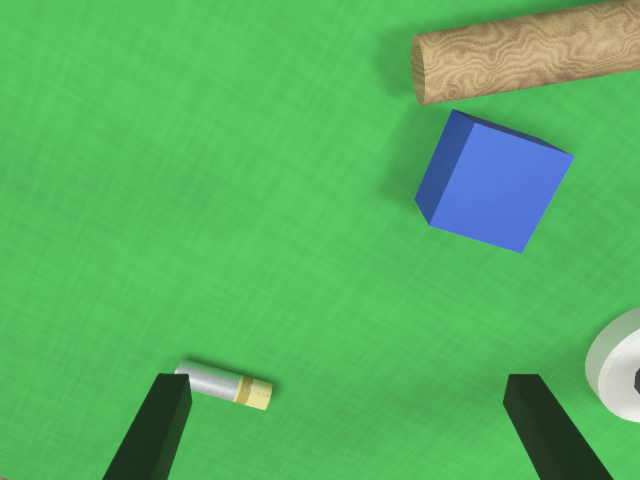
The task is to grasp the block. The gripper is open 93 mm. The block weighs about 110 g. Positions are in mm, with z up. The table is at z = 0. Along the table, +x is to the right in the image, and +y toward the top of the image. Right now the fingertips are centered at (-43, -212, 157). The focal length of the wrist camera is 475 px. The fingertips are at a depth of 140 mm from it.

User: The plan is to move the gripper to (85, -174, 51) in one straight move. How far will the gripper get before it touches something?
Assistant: All the way

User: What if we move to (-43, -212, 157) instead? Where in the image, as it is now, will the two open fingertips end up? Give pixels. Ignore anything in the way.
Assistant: (192, 389) and (507, 389)
